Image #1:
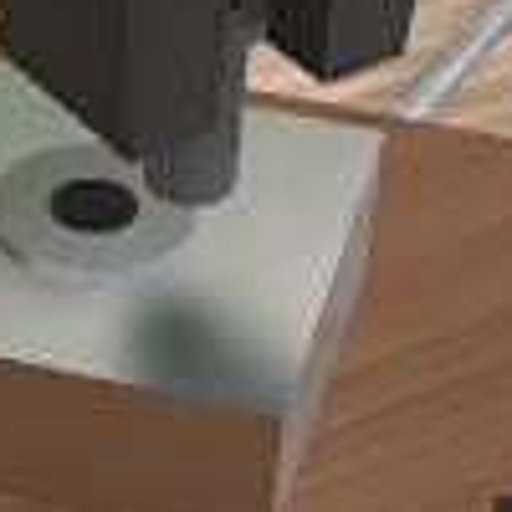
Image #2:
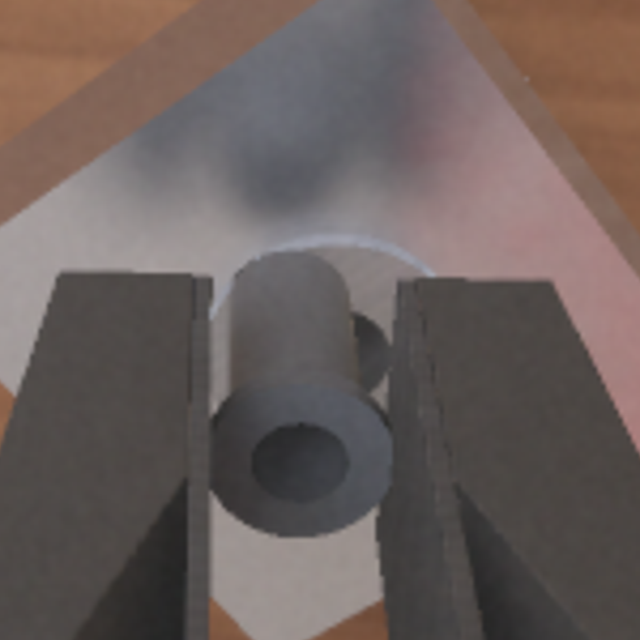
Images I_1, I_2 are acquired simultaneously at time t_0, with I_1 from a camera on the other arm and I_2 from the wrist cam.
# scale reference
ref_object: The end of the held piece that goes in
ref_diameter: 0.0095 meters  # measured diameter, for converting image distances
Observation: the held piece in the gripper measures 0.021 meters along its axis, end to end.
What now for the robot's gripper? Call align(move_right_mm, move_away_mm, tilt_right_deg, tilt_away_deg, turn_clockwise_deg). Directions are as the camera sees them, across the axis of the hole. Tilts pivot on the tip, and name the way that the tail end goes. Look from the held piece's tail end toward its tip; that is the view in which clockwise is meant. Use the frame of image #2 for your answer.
align(3.2, 10.6, 0, 0, 0)
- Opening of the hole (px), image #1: [93, 205]
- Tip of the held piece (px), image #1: [190, 178]
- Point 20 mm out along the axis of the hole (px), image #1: [100, 47]
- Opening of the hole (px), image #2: [333, 357]
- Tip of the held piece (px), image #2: [289, 303]
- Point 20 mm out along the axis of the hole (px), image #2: [348, 501]
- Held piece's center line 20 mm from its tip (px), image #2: [299, 453]
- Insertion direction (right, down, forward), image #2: [0.05, -0.51, 0.86]
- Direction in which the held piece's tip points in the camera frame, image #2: [0.05, -0.51, 0.86]
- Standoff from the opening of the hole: 8.2 mm
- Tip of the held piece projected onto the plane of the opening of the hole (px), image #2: [285, 252]
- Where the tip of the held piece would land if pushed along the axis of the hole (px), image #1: [185, 241]
